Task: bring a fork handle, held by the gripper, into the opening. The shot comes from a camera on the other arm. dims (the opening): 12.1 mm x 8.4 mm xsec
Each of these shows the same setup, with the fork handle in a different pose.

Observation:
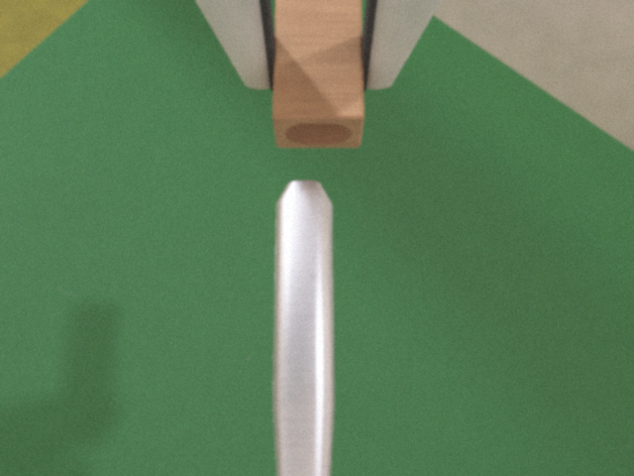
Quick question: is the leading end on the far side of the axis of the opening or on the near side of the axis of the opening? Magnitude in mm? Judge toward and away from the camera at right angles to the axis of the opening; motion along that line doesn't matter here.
far side, 3.0 mm
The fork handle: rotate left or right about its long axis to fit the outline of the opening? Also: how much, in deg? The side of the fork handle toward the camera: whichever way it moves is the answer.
right, 4 deg
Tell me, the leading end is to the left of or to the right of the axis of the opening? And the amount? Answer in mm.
left, 2.6 mm
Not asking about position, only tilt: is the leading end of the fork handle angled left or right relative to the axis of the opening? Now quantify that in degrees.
0 deg
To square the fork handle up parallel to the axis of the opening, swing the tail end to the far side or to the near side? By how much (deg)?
far side, 3 deg
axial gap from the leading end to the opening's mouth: 8.7 mm

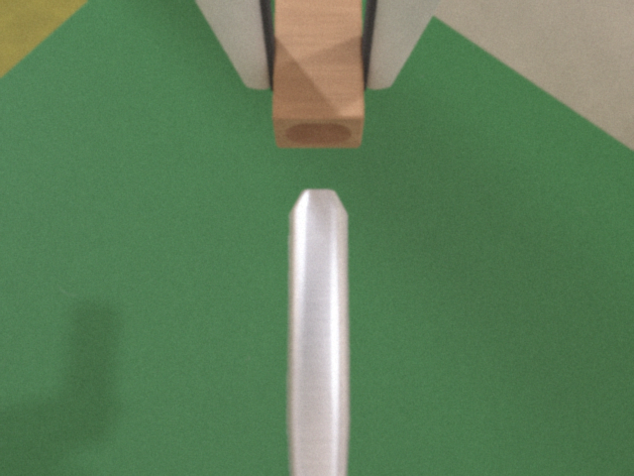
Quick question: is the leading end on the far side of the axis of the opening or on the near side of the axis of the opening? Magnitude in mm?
0.0 mm
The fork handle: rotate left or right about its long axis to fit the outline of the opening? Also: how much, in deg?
0 deg
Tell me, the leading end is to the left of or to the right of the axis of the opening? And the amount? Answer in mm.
0.0 mm
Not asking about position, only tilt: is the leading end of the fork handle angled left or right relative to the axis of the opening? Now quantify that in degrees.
0 deg
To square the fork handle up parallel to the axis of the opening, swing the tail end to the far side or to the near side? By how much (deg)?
0 deg
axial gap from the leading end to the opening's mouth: 11.5 mm

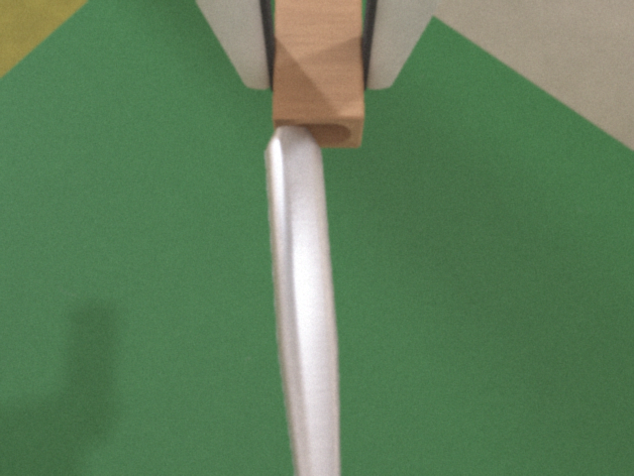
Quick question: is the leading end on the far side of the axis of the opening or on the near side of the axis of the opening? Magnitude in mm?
near side, 2.4 mm
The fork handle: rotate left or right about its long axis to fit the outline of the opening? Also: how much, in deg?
left, 21 deg
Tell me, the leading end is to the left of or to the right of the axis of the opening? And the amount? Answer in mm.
left, 4.8 mm
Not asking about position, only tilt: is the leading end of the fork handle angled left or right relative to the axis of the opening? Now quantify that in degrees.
left, 5 deg
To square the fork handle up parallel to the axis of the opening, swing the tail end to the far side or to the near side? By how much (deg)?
near side, 3 deg
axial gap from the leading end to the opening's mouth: 0.6 mm
